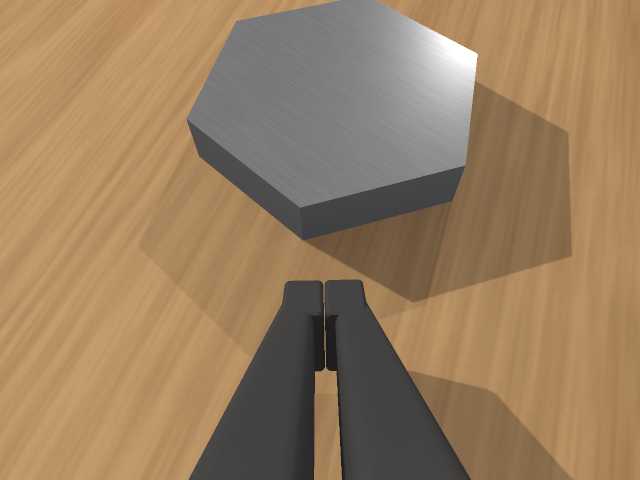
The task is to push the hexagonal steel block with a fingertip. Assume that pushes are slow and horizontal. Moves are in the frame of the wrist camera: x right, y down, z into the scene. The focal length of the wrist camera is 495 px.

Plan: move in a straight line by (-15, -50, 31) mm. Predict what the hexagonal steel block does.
It slides, and turns clockwise by about 25° (seen from above).

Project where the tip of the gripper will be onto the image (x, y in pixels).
(269, 112)

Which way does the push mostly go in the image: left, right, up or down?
up

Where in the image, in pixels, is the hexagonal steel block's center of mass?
(337, 105)

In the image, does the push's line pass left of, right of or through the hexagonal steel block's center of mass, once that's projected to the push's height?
Left of it

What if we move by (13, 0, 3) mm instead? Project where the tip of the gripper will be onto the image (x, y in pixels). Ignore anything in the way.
(383, 306)

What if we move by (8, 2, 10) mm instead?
(355, 307)

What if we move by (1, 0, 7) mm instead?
(329, 303)

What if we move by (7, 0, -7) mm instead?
(360, 311)

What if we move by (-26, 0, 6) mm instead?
(212, 303)
